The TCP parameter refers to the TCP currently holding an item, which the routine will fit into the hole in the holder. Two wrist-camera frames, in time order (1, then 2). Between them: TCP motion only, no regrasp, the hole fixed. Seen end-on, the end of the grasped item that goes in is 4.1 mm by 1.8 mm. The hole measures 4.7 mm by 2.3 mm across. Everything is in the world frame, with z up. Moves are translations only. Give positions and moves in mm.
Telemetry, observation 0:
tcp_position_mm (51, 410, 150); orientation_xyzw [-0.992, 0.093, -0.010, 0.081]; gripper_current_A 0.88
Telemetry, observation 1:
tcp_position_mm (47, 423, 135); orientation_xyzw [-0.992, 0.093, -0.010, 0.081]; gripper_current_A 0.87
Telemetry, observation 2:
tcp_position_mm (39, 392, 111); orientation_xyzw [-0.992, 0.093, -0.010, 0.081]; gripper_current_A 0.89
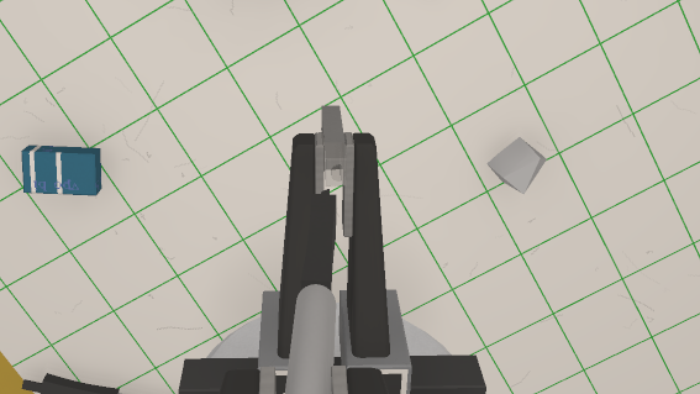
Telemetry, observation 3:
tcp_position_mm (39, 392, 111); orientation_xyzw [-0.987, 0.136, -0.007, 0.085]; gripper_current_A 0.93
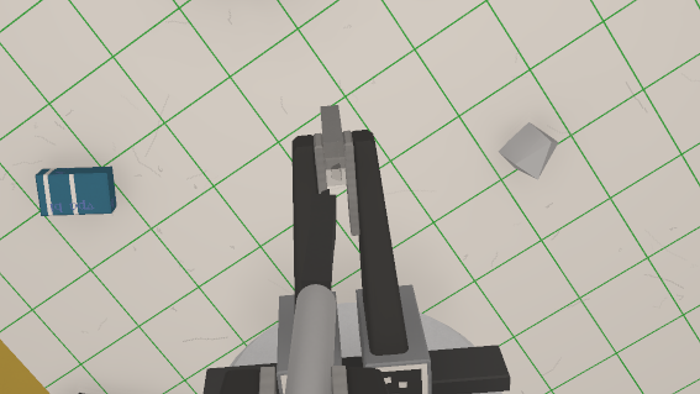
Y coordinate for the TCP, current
392 mm
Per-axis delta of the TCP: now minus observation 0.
(-12, -18, -39)
